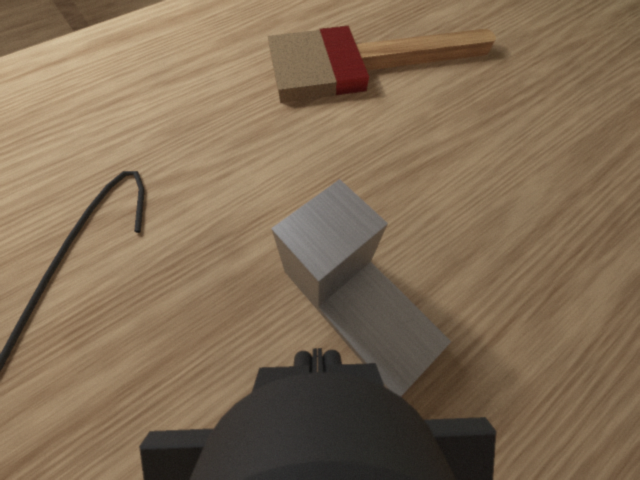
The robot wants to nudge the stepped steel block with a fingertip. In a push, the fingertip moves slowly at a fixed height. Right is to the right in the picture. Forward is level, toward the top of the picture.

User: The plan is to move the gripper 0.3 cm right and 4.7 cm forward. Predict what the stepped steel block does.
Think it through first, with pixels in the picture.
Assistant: The push goes from (317, 366) to (323, 263).
In the picture, it goes mostly up.
The center of mass is at (342, 272). Projected to the push's height, it's at (343, 268).
The push's line passes left of the center of mass.
Pushing up, left of the center of mass, turns it clockwise.
Answer: It slides, and turns clockwise by about 25° (seen from above).
